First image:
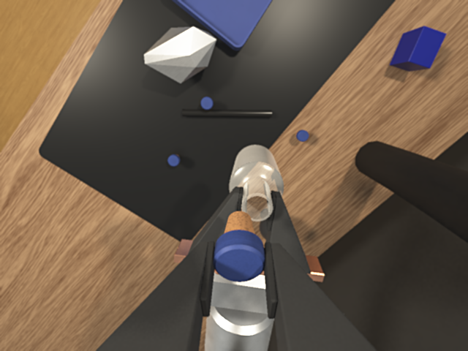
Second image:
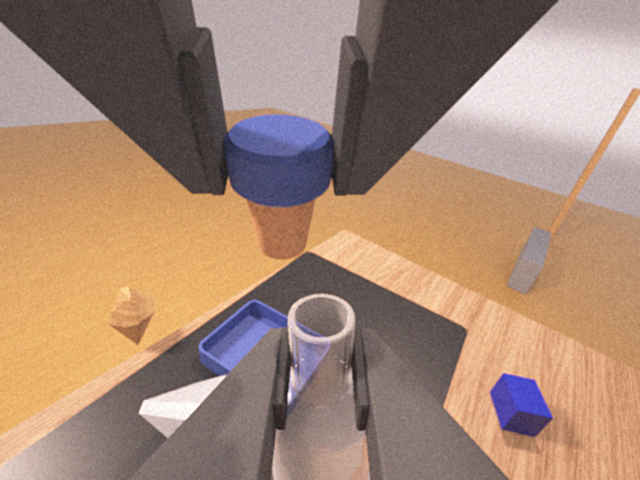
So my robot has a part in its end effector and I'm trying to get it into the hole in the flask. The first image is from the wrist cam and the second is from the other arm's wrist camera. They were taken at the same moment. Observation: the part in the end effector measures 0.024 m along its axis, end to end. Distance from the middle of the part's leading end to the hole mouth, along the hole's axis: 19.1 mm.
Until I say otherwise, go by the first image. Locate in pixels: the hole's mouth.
(257, 207)
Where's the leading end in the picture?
(239, 220)
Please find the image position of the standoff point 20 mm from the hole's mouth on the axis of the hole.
(258, 228)
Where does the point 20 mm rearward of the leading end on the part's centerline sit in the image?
(239, 257)
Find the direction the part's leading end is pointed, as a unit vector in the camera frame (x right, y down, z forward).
[0.03, -0.47, 0.88]
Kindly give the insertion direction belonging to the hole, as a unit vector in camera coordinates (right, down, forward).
[0.07, -0.31, 0.95]
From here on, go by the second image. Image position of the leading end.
(282, 242)
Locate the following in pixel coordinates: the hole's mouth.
(321, 315)
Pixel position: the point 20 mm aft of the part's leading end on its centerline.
(280, 154)
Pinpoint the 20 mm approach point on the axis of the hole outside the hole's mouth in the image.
(321, 245)
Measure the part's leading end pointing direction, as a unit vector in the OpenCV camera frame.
[-0.06, 0.74, 0.67]
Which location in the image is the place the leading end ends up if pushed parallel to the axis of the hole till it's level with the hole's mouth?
(287, 308)
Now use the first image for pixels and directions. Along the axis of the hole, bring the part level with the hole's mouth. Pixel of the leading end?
(241, 202)
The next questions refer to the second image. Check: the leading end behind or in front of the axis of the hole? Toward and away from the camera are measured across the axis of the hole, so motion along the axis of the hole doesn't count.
behind
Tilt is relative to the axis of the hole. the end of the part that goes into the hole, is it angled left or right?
left
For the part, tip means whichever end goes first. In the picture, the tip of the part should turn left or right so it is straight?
right
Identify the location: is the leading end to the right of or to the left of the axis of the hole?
left
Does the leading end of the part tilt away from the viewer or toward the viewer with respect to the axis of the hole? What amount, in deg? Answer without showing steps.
away, 9.9°
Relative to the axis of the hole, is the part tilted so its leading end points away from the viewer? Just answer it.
yes
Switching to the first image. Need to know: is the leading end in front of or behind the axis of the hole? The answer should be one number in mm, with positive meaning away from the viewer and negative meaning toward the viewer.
-3.0
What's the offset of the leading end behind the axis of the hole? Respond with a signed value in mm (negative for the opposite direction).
-3.0
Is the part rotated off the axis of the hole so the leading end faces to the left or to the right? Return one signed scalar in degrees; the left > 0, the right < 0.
+2.5
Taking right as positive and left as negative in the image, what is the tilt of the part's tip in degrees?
-2.5°
